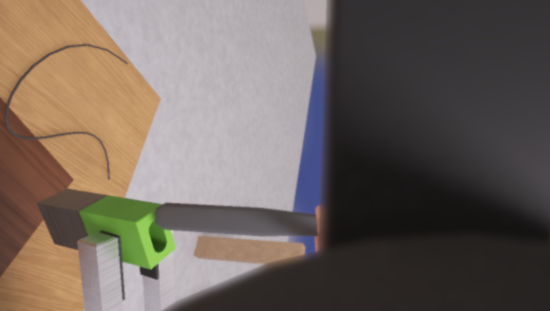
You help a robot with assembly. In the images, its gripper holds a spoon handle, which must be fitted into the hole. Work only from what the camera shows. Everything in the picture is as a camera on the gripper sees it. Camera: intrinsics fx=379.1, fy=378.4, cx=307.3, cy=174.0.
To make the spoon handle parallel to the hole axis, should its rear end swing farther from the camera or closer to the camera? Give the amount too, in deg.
Closer, 14°
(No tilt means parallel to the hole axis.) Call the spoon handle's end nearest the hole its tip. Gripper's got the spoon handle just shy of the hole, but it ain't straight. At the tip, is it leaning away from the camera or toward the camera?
Toward
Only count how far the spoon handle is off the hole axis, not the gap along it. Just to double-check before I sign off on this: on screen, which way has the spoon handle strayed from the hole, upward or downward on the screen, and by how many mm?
Upward, 9 mm
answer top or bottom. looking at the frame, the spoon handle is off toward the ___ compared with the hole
top
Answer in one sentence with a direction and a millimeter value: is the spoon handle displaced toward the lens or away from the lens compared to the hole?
It is displaced 6 mm toward the lens.
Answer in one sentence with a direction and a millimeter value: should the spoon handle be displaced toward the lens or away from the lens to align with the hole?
It should be displaced 6 mm away from the lens.
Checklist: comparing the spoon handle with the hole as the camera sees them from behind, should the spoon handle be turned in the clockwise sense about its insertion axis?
No
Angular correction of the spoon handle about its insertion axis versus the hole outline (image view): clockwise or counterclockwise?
counterclockwise
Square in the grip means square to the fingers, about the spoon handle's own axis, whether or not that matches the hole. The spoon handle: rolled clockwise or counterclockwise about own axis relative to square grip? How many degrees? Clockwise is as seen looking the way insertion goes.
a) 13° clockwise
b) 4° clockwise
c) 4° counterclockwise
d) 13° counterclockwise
a
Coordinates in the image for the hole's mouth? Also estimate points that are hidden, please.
(158, 236)
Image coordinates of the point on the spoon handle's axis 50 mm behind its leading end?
(268, 222)
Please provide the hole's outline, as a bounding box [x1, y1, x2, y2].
[148, 219, 166, 252]
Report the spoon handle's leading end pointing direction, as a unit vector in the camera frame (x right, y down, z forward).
[-0.99, -0.04, 0.16]
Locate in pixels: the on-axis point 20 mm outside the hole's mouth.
(193, 244)
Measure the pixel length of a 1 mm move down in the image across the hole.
2.3
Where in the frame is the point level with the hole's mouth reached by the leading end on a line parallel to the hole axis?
(153, 214)
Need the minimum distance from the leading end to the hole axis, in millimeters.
11 mm
